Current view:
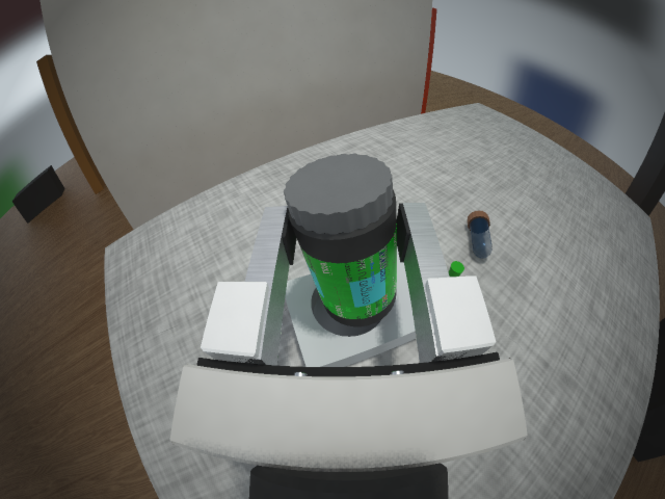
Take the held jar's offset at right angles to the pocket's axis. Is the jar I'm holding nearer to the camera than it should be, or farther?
It's farther than it should be.
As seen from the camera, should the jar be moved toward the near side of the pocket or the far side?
near
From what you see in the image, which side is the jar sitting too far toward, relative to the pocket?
The right
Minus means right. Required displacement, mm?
8 mm
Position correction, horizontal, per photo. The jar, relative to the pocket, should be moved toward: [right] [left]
Left
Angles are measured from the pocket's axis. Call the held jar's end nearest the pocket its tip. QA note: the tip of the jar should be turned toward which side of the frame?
Left
